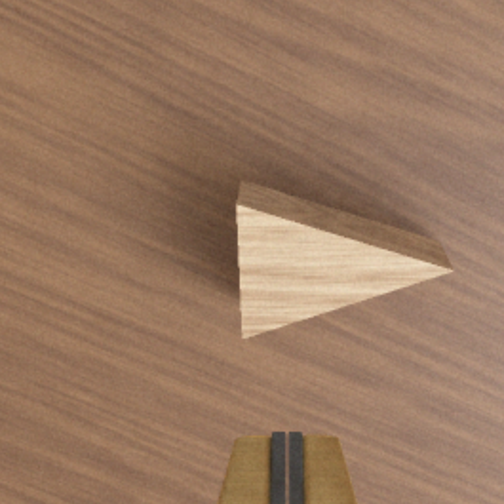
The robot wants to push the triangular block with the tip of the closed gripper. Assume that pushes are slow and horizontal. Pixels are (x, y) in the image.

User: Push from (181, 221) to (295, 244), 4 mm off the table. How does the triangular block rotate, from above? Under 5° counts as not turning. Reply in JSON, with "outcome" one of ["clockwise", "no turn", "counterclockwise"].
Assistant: {"outcome": "no turn"}

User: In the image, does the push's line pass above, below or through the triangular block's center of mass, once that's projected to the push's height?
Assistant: Through it
